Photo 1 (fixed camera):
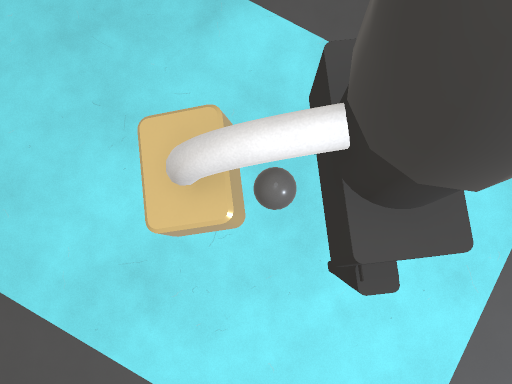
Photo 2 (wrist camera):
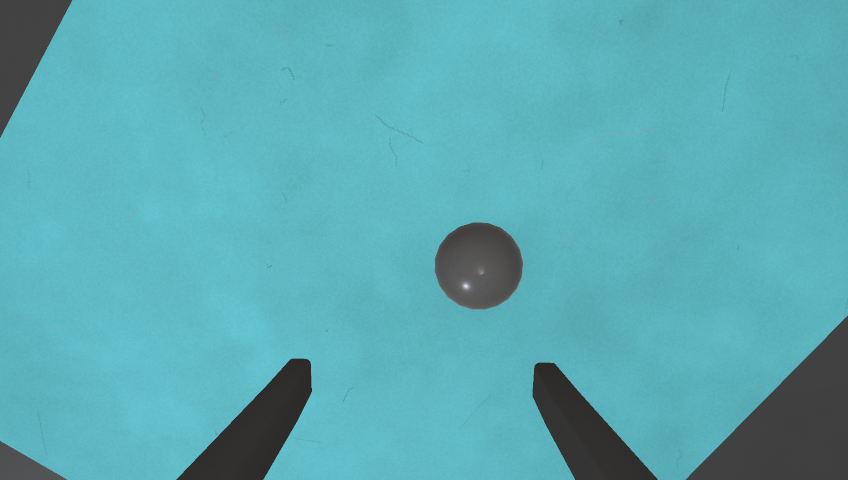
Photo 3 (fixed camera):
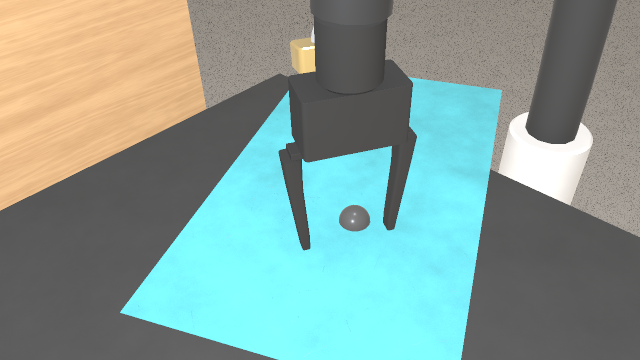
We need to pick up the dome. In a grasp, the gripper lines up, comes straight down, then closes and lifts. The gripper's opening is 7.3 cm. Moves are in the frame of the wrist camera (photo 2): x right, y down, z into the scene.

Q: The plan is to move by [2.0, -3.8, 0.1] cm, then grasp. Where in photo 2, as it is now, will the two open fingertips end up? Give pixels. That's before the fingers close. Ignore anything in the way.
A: [371, 261] and [591, 264]

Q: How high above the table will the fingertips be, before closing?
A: 1.0 cm

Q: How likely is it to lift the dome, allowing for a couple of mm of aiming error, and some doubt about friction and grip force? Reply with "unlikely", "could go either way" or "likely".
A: could go either way
